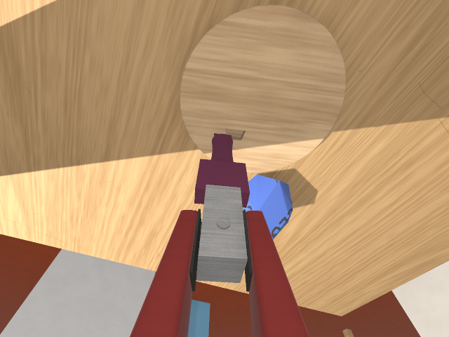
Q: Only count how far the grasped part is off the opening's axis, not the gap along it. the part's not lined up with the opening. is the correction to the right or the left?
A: to the right
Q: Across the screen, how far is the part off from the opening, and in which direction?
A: 8.5 mm to the left
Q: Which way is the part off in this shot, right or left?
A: It's off to the left.
